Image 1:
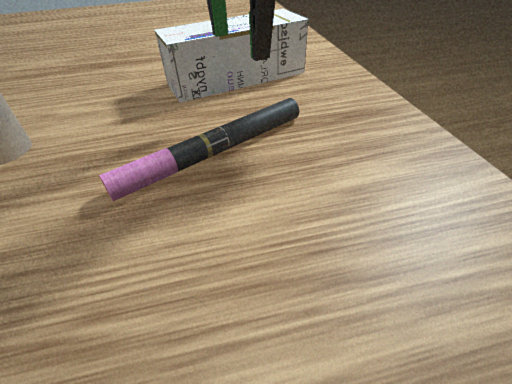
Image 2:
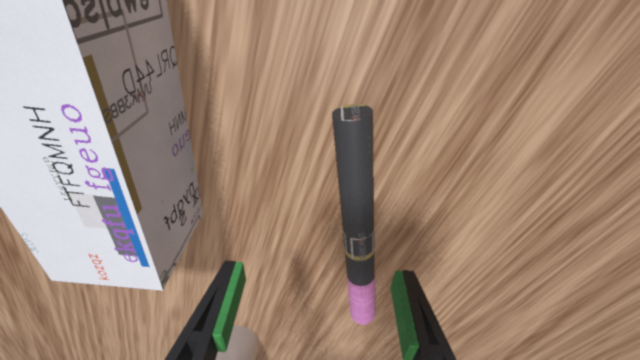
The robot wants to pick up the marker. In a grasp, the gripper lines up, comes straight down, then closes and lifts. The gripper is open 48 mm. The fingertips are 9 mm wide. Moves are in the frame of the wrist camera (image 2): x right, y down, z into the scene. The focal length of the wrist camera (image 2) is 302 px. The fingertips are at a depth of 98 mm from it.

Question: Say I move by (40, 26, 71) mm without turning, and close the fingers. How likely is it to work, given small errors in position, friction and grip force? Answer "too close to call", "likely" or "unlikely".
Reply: unlikely

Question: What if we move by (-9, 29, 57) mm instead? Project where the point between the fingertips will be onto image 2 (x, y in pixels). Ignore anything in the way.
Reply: (301, 295)

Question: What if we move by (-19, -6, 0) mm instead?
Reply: (259, 255)

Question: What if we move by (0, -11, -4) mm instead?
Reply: (318, 244)
